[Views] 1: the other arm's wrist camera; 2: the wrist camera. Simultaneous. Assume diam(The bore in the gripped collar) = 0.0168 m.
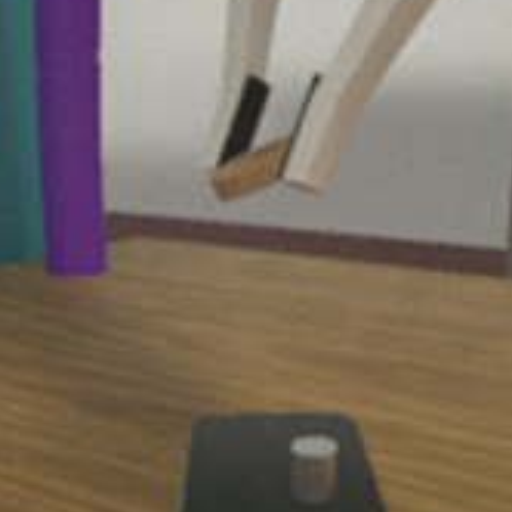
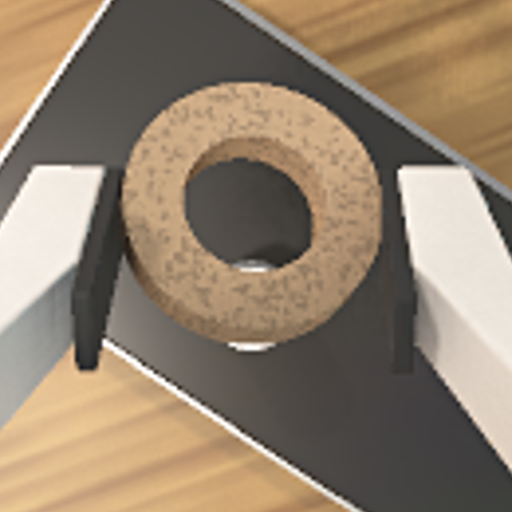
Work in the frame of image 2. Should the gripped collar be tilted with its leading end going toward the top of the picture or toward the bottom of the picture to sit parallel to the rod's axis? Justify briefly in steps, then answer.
Leading end at [245, 222]
10 mm back along its center line: [259, 192]
If it were straight, that would be at [243, 226]
The difference has a component of 33.2 px toward the top of the picture
At about 8.81 px/mm, that's 33.2 / 8.81 = 3.8 mm
Its back end leans asin(3.8 / 10) = 22° that way, so its leading end points toward the bottom of the picture
Answer: up
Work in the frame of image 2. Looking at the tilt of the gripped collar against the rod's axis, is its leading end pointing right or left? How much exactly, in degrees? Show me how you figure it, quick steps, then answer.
Leading end at [245, 222]
10 mm back along its center line: [259, 192]
If it were straight, that would be at [243, 226]
The difference has a component of 15.4 px right
At about 8.81 px/mm, that's 15.4 / 8.81 = 1.7 mm
Its back end leans asin(1.7 / 10) = 10° that way, so its leading end points left
Answer: left, 10 deg
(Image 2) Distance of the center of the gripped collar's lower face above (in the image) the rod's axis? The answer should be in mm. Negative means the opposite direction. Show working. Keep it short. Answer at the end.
Leading end at [245, 222], rod at [250, 308]
Gap along the axis ≈ 90.9 mm
Pushed straight on, it lands at [255, 202]
Its miss has a component of 106.2 px toward the top of the picture
Scale that way ≈ 5.41 px/mm
Offset = 106.2 / 5.41 = 19.6 mm
Answer: +19.6
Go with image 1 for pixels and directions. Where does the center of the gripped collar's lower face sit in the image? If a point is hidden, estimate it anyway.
[265, 177]
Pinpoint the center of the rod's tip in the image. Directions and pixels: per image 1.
[314, 446]
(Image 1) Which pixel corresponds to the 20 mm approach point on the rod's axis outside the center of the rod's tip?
[314, 390]
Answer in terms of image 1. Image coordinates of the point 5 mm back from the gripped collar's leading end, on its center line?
[258, 162]
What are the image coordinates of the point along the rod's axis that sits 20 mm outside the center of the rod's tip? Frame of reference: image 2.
[248, 320]
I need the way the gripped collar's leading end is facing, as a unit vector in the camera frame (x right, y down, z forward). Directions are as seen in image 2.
[-0.19, 0.36, 0.91]
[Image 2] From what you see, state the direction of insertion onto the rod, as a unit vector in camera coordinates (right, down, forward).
[-0.02, -0.02, 1.00]
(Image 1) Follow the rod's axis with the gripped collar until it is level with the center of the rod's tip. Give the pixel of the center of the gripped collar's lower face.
[266, 460]
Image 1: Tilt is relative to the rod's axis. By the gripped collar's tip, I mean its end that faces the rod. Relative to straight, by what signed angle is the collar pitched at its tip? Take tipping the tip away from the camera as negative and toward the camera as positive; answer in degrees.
-6°
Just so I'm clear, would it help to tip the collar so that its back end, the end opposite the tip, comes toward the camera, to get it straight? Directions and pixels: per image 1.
No
